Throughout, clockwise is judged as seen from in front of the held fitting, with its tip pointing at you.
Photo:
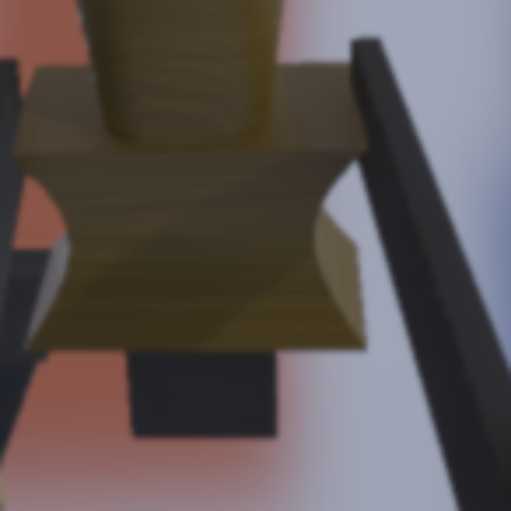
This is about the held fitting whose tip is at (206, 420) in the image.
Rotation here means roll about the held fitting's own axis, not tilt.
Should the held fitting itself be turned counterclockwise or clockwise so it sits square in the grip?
clockwise
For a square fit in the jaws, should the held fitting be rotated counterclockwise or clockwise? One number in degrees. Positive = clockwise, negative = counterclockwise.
5.6
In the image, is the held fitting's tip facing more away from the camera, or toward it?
away
